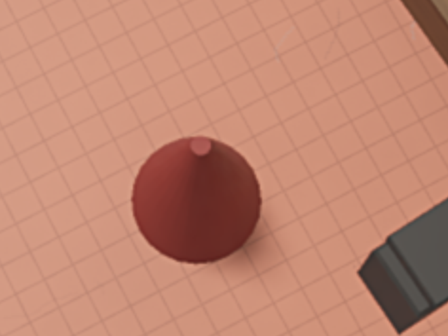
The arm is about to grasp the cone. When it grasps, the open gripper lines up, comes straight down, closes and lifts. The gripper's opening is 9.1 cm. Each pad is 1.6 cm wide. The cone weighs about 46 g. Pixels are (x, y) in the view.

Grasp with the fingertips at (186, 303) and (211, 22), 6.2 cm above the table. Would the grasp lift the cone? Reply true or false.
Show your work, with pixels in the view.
Way in: clear.
The fingers overlap it by 1.9 cm from their tips.
Width at the pads: 1.4 cm
Once gripped, the pads press on it about 15° from head-on.
Weight: about 46 g
Center of mass: (197, 185), 0.0 cm horizontally from the middle of where it's gripped
The pads can hold that.
Answer: true
